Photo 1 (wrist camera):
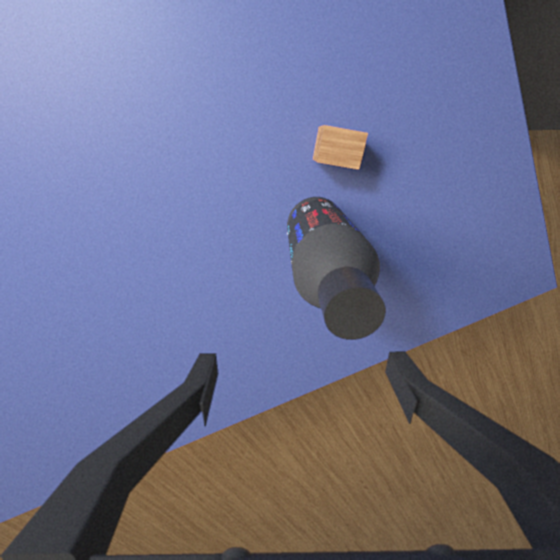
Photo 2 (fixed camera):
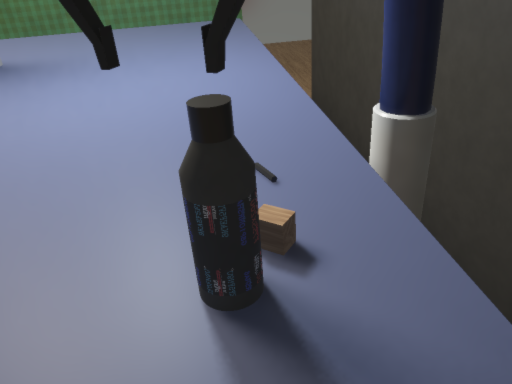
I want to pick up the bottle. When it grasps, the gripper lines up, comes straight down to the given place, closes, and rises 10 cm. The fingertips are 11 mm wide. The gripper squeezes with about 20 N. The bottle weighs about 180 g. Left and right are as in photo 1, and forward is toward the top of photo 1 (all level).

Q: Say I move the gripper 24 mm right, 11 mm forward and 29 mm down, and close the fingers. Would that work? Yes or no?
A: Yes

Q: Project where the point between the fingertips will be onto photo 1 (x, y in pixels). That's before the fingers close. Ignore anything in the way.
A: [349, 302]

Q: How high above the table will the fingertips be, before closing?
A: 144 mm

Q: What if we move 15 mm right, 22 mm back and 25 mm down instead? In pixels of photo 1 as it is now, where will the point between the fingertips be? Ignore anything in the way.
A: [327, 362]

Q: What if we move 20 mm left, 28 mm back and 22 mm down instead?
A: [257, 377]

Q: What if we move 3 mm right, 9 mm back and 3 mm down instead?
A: [307, 374]

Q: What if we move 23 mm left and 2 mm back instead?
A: [246, 368]

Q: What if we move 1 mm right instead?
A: [305, 362]

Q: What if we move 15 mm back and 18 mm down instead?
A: [298, 361]

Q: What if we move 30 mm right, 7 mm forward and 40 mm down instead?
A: [354, 297]

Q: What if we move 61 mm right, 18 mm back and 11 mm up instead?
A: [457, 416]
